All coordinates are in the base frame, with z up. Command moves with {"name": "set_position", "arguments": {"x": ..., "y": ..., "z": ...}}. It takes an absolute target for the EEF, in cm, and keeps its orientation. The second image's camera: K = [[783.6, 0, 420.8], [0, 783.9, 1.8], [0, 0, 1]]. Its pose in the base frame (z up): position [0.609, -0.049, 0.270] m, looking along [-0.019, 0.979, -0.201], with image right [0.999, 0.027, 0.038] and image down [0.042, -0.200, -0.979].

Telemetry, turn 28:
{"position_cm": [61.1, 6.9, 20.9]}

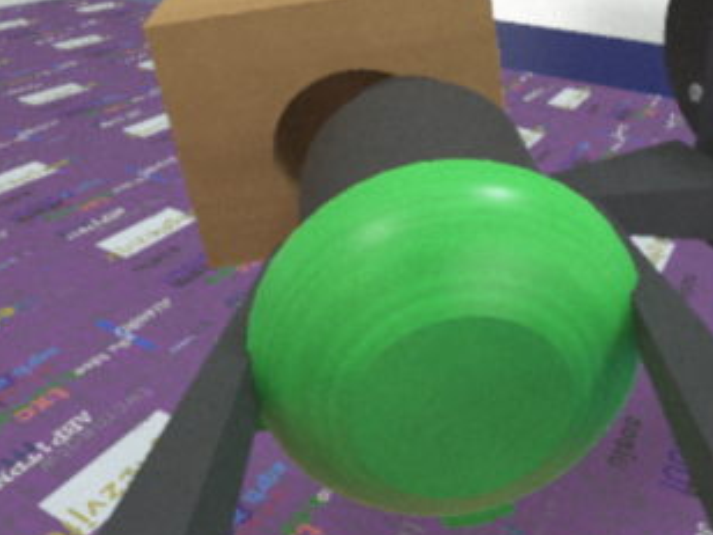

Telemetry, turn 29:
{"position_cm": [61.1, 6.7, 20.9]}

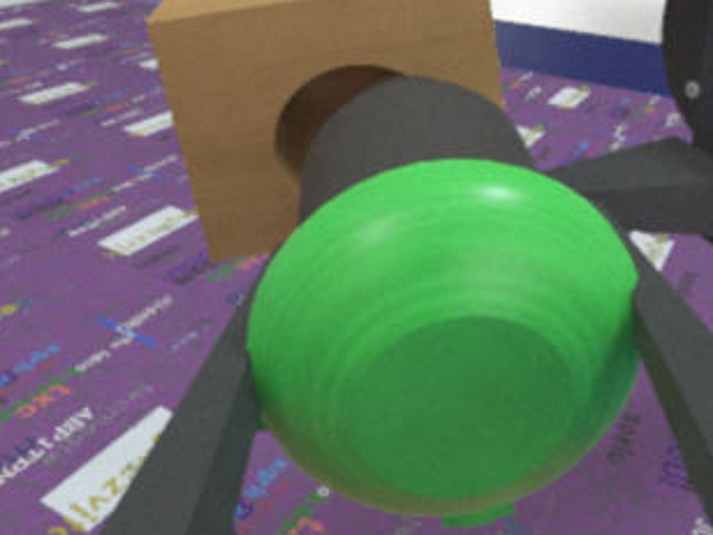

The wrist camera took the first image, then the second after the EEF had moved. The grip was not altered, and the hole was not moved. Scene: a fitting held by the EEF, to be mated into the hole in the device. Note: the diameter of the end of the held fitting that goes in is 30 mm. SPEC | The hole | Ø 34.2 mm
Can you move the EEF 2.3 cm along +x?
{"name": "set_position", "arguments": {"x": 63.4, "y": 6.7, "z": 20.9}}

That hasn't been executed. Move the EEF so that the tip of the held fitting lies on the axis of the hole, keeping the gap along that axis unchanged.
{"name": "set_position", "arguments": {"x": 60.2, "y": 6.6, "z": 20.7}}

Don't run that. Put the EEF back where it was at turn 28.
{"name": "set_position", "arguments": {"x": 61.1, "y": 6.9, "z": 20.9}}
